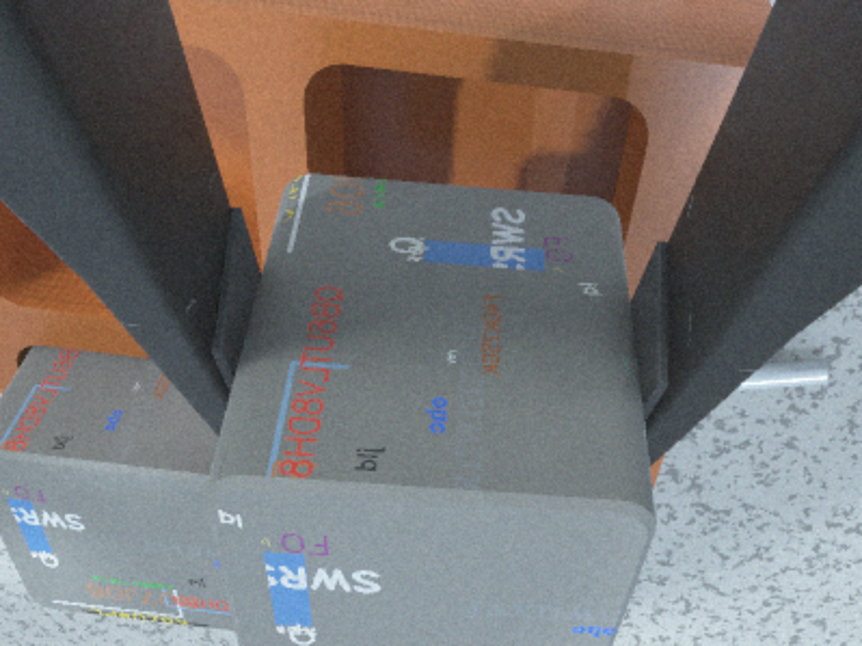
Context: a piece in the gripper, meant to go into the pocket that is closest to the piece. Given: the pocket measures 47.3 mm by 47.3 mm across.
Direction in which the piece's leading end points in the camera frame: [0.03, -0.79, 0.62]

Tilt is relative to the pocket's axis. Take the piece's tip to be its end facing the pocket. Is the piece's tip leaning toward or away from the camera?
It's leaning toward the camera.

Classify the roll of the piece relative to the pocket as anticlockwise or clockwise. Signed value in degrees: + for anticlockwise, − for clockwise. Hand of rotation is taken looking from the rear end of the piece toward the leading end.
0

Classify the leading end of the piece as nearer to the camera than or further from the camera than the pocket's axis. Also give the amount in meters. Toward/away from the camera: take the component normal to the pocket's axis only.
0.0060 m further

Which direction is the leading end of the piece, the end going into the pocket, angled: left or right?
left

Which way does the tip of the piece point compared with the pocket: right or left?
Left
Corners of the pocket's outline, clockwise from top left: [300, 58], [657, 101], [594, 376], [317, 342]
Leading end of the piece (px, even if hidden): [445, 316]
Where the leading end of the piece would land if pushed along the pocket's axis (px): [454, 269]
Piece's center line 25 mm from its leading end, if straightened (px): [424, 434]
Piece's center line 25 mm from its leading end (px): [437, 442]
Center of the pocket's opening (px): [466, 237]
